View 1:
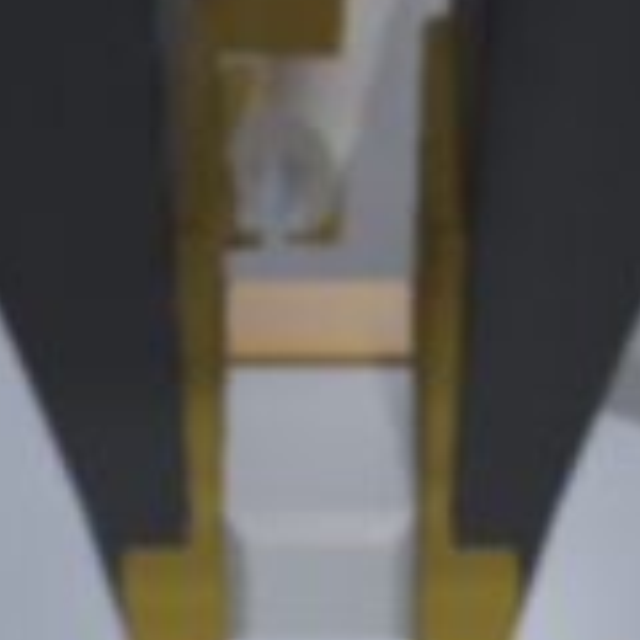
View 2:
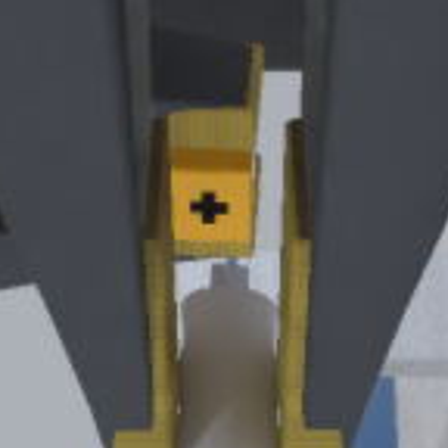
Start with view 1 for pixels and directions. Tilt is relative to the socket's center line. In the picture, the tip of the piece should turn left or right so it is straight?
right
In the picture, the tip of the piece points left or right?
left
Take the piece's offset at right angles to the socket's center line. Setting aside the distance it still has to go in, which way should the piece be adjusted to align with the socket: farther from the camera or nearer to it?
Nearer
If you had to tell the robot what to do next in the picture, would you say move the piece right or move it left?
I'd say move it right.
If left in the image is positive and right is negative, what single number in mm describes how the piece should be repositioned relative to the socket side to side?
-4.0 mm
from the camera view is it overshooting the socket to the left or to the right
to the left
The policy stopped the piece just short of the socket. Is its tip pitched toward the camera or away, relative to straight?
Its tip is pitched toward the camera.
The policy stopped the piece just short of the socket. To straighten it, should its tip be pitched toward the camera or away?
Its tip should be pitched away from the camera.
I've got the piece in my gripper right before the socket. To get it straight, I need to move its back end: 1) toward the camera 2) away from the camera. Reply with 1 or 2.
1
